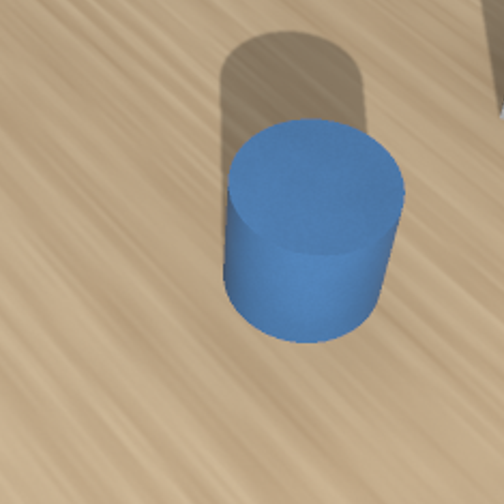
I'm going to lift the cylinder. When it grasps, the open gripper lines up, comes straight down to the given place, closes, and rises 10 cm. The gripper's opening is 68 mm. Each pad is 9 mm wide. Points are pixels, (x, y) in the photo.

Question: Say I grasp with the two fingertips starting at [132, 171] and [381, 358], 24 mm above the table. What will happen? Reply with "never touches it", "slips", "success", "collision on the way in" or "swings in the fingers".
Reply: slips
